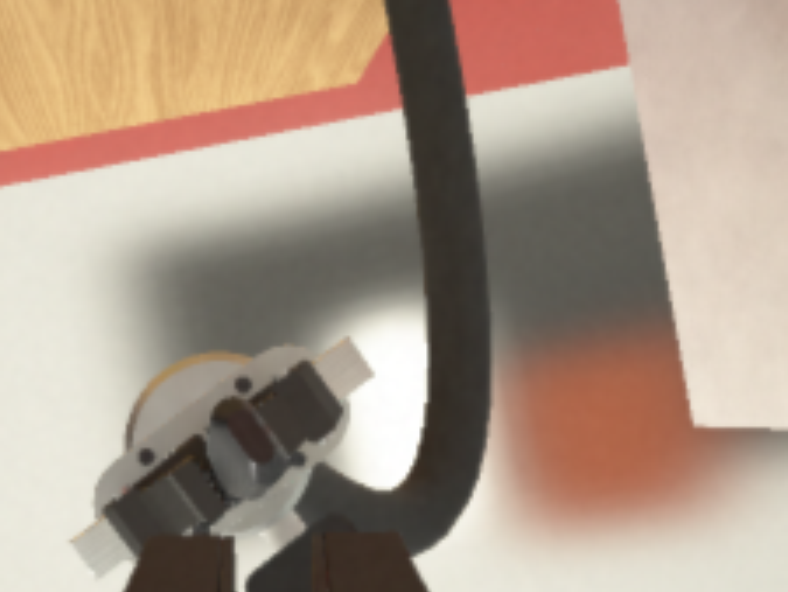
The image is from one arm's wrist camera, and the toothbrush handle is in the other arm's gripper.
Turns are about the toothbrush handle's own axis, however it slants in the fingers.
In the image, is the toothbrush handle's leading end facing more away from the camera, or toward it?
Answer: Toward
